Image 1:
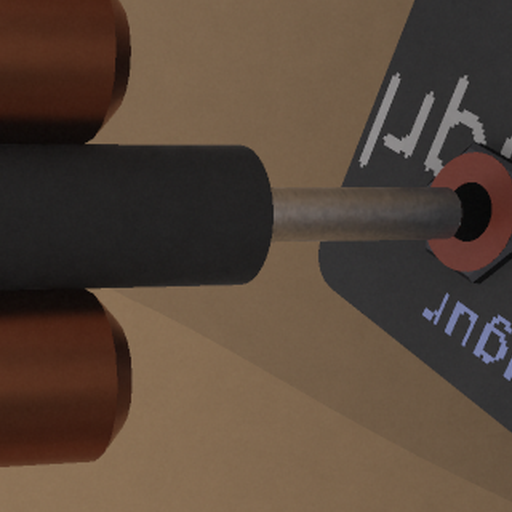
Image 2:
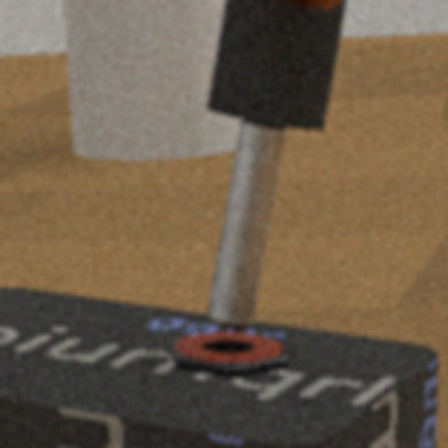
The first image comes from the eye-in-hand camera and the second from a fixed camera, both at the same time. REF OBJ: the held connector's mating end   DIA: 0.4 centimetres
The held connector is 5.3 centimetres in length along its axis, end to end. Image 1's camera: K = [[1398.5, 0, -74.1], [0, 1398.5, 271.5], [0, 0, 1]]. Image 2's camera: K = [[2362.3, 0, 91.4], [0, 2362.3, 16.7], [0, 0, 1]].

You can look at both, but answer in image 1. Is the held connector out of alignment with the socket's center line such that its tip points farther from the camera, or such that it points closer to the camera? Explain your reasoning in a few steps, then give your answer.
If it were straight, the held connector would be seen about 45° from end-on
It's seen about 54° from end-on
Its rear end leans 54 - 45 = 9° farther from the camera, so its tip points closer to the camera
Answer: Closer
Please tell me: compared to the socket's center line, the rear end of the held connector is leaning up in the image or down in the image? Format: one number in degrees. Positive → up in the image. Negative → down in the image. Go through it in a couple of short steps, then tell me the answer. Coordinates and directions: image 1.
Tip at [451, 213]
30 mm back along its center line: [84, 216]
If it were straight, that would be at [117, 175]
The difference has a component of 45.4 px down in the image
At about 14.53 px/mm, that's 45.4 / 14.53 = 3.1 mm
Its rear end leans asin(3.1 / 30) = 6° that way, so its tip points up in the image
Answer: -6
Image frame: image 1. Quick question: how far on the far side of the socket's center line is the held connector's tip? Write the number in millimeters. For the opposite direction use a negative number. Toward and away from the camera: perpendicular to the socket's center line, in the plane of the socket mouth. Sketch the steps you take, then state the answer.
Image 1: tip at [451, 213], socket at [468, 211]
Image 2: tip at [228, 325], socket at [228, 347]
Let g be the gap along the axis, d the offset away from image 1's camera, and s the offset downward in image 1
s ≈ 0.2 mm
In image 1 it looks 1.2 mm out along the axis: 0.7 g + 0.71 d = 1.2
In image 2 it looks -0.1 mm across the axis (right is positive): 1.0 d + 0.07 s = -0.1
Solving: g = 1.8 mm, d = -0.1 mm
Answer: -0.1
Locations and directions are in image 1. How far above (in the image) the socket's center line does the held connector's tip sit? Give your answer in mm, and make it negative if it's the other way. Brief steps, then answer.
Tip at [451, 213], socket at [468, 211]
Gap along the axis ≈ 1.8 mm
Pushed straight in, it lands at [469, 215]
Its miss has a component of 3.0 px down in the image
Scale that way ≈ 13.07 px/mm
Offset = 3.0 / 13.07 = 0.2 mm
Answer: -0.2
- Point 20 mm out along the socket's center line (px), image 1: [258, 188]
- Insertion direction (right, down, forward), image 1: [0.91, 0.07, 0.42]
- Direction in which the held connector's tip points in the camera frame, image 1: [0.96, -0.02, 0.27]
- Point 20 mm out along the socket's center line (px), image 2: [232, 116]
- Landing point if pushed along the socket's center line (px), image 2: [227, 346]
